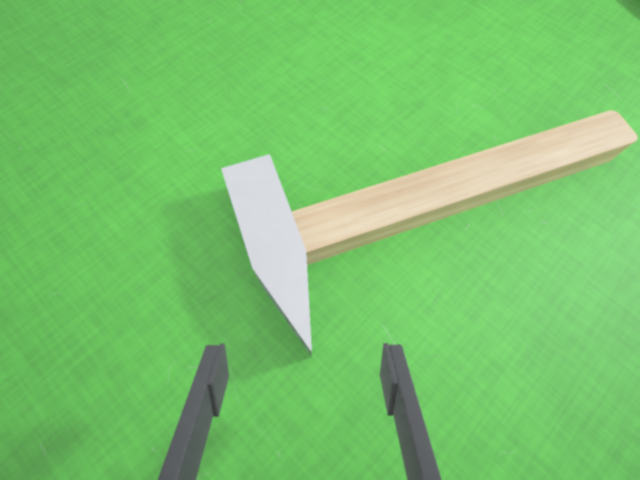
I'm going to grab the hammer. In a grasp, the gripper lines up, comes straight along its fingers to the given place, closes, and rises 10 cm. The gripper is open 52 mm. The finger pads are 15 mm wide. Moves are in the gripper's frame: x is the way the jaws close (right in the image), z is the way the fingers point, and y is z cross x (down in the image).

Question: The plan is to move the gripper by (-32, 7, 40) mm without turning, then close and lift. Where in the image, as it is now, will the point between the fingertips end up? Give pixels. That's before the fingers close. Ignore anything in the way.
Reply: (233, 303)

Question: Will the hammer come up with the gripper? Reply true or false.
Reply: false

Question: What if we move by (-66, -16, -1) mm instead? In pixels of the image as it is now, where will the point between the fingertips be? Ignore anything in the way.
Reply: (93, 324)
